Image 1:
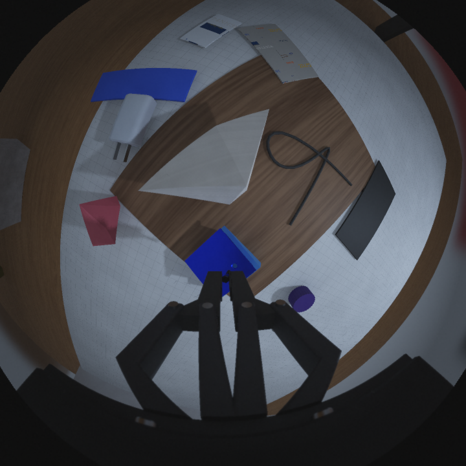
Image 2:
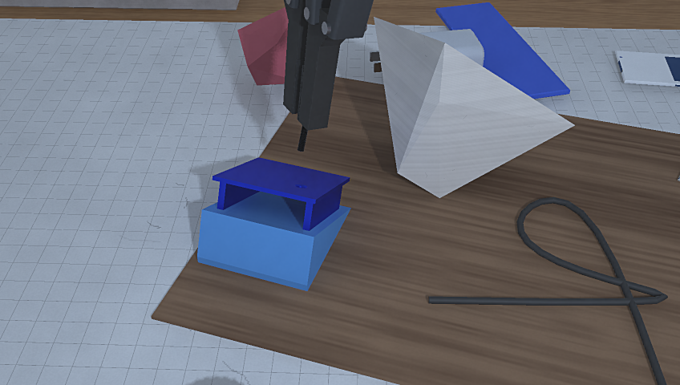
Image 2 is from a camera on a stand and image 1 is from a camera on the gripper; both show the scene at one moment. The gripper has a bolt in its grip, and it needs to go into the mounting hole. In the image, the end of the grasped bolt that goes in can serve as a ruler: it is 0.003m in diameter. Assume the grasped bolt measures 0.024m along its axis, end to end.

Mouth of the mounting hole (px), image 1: (234, 266)
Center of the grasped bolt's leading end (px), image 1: (229, 271)
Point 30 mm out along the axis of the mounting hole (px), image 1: (226, 273)
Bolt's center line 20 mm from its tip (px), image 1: (225, 277)
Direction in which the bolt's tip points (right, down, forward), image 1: [0.07, 0.04, 1.00]
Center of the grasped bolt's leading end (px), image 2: (300, 150)
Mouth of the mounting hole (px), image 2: (301, 186)
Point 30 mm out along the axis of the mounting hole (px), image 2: (310, 118)
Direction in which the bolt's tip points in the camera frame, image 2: [-0.21, 0.91, 0.35]
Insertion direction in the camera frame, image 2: [-0.14, 0.95, 0.26]
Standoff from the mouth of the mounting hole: 0.0155 m
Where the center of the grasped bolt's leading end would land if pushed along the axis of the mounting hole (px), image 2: (295, 185)
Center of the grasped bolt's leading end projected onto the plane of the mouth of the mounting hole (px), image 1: (232, 268)
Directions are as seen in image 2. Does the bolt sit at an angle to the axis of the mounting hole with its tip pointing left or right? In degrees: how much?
Left, 3°
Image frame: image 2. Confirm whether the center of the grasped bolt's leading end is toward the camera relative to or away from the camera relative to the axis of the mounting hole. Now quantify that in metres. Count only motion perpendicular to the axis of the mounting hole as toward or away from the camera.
Away, 0.0005 m
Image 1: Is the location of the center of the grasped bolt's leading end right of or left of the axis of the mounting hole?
Left
